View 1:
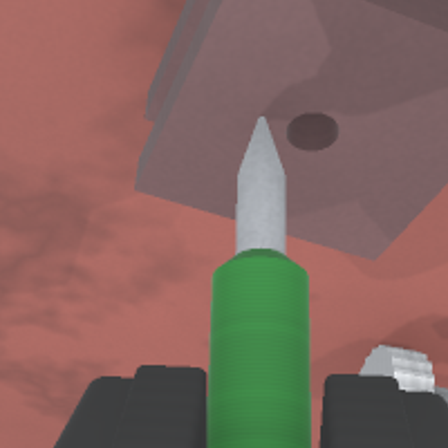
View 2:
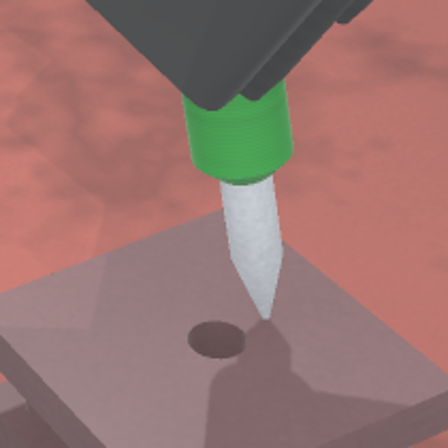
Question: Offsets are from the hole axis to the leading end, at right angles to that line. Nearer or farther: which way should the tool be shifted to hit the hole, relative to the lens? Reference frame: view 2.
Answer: Nearer

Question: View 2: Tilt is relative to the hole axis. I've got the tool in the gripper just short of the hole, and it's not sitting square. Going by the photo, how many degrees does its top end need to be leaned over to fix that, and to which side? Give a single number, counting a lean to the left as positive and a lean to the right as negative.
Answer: -9°

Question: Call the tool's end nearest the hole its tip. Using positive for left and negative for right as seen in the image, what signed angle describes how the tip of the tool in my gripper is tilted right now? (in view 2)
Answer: -9°

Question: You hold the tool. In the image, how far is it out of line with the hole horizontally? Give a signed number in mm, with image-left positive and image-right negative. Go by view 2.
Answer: -4 mm

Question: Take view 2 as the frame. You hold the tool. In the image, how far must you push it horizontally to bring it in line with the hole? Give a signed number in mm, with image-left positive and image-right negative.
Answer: +4 mm

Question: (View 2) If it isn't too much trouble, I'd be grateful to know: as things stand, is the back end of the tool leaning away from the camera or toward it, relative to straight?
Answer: Away

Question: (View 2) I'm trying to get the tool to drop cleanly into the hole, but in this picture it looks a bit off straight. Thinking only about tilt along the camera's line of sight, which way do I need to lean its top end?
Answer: Toward the camera
